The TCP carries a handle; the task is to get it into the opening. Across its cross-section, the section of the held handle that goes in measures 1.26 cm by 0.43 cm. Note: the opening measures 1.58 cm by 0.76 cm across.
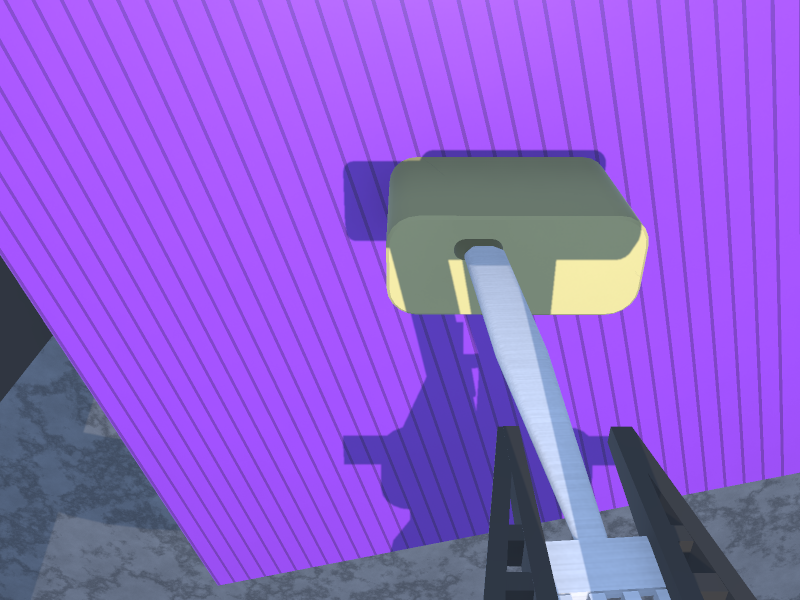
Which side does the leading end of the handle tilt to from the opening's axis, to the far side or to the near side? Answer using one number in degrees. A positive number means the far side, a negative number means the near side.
-1
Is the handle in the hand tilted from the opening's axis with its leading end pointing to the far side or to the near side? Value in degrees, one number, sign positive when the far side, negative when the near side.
-1
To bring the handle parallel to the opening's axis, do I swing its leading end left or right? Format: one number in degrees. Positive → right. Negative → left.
4
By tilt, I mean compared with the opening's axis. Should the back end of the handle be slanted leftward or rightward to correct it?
It should be slanted leftward.
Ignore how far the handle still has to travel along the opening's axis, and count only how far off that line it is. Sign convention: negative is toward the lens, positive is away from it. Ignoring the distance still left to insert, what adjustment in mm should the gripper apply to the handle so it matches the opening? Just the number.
4.4
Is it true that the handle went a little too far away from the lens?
No
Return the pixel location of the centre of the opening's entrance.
(478, 249)
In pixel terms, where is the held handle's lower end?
(482, 249)
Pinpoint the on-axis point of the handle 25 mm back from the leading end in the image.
(497, 290)
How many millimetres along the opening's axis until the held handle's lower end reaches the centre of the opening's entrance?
9.2 mm
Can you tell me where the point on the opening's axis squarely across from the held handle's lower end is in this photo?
(481, 262)
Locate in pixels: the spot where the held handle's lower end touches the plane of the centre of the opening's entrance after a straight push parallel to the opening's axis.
(479, 236)
